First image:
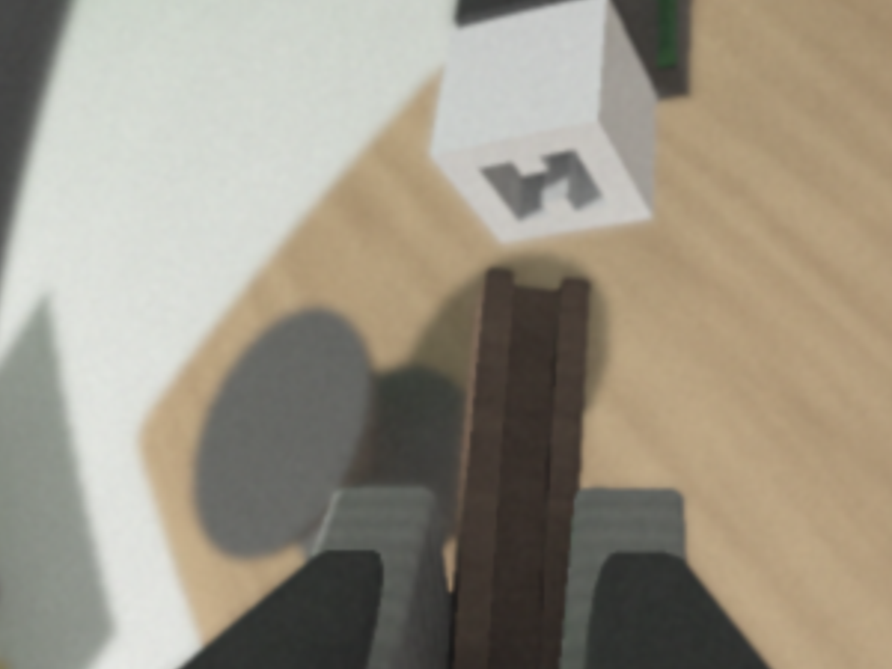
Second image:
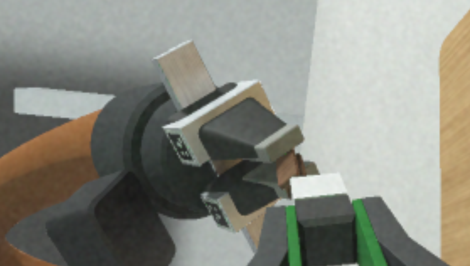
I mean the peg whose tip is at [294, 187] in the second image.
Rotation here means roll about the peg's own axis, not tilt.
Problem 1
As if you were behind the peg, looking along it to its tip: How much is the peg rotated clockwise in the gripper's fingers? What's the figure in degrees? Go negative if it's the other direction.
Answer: 14
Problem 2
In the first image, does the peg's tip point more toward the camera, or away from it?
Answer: away
